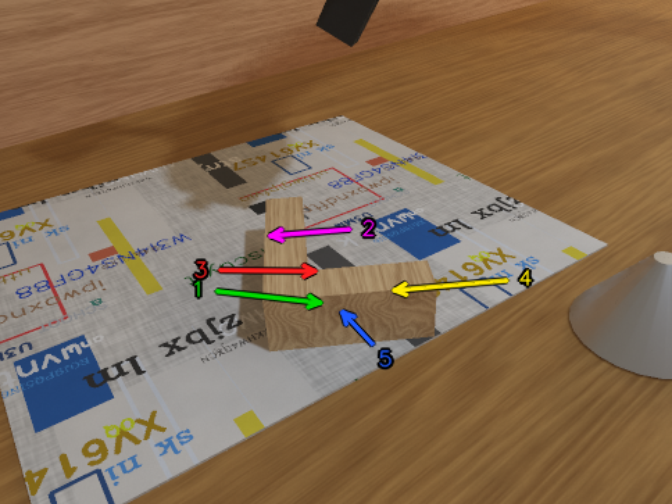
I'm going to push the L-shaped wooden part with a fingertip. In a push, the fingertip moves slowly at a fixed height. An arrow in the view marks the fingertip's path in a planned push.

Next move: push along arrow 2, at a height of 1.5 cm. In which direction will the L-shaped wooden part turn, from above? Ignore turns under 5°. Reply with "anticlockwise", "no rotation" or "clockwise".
anticlockwise
